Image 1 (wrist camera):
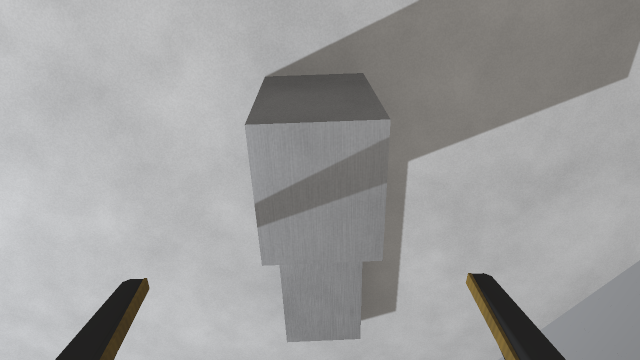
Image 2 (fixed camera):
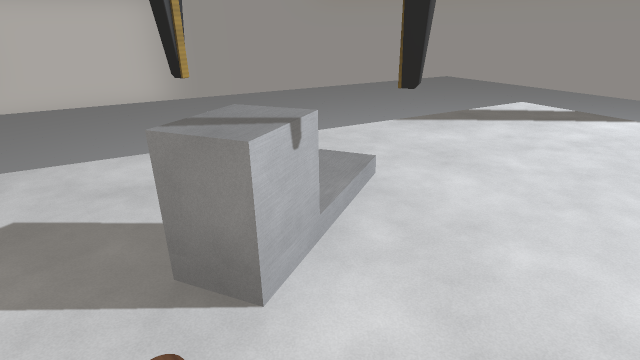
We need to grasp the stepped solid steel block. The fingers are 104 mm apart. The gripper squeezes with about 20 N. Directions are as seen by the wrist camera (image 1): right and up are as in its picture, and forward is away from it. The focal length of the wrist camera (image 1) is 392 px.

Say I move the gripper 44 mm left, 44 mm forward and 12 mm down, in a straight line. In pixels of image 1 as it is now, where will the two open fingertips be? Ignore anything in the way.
(92, 283) and (330, 279)

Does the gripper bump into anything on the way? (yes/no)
no
